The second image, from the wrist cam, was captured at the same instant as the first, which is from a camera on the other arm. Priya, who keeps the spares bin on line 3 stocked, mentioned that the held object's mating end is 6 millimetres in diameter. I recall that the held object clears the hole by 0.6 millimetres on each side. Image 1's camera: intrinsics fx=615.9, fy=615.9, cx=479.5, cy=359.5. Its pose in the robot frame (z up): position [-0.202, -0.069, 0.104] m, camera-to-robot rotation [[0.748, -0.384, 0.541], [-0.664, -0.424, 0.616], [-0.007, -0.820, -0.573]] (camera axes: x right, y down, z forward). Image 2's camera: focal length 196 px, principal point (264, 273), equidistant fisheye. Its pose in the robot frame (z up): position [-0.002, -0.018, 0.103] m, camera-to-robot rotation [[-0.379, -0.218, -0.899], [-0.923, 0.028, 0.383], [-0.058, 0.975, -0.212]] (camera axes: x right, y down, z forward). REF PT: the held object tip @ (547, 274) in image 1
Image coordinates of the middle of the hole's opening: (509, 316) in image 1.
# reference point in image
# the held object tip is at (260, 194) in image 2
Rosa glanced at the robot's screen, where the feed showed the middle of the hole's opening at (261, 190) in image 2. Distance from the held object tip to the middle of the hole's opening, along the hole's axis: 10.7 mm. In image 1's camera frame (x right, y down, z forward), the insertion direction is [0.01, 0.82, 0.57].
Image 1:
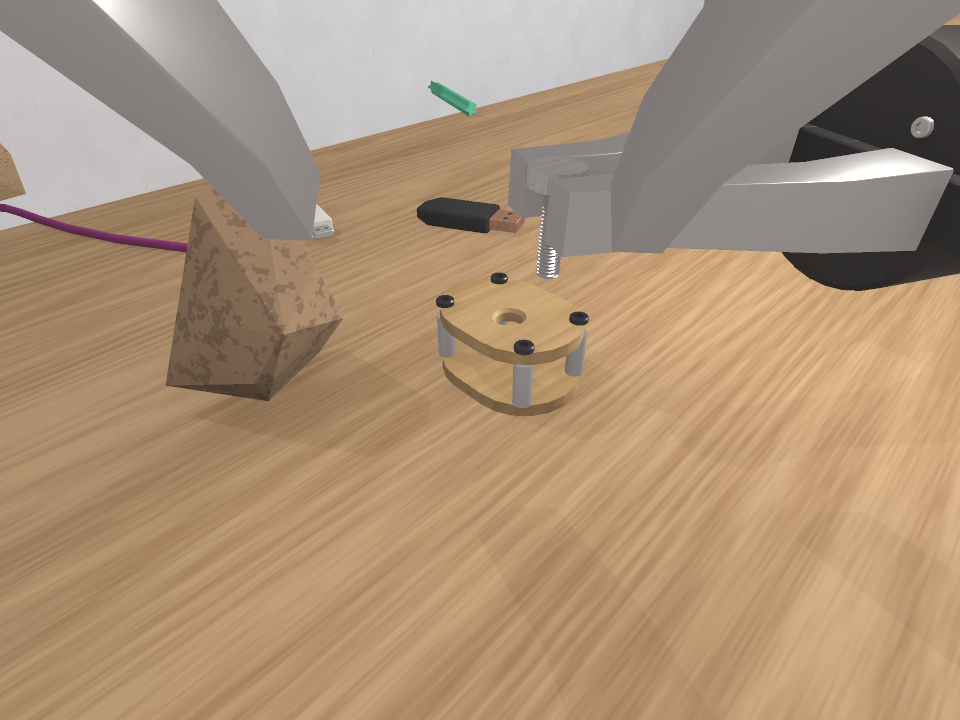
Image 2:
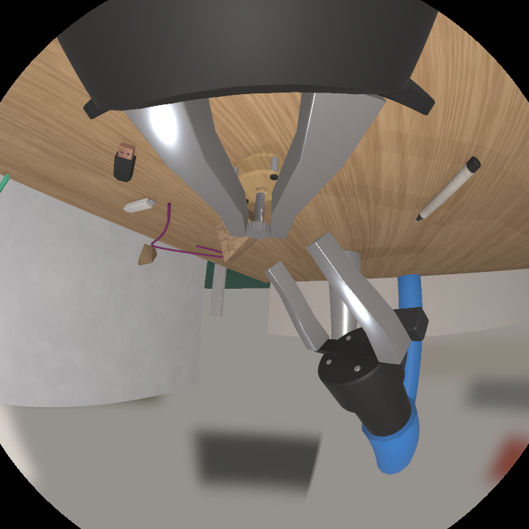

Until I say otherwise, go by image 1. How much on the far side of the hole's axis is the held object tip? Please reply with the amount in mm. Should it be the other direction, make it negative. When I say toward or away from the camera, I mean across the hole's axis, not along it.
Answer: 4.0
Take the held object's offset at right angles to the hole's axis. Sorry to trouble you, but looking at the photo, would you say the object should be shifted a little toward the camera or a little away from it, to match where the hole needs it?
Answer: toward
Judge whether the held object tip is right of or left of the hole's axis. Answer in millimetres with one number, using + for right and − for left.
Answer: 9.4
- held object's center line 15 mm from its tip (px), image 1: (553, 219)
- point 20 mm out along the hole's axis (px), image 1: (511, 246)
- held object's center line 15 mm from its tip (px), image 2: (259, 214)
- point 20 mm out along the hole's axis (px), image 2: (259, 214)
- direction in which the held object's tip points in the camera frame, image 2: [0.04, -0.97, 0.25]
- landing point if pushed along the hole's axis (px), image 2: (261, 181)
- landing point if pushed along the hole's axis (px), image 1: (545, 310)
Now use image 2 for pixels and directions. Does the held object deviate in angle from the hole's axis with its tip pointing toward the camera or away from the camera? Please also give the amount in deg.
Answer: 2.0° away
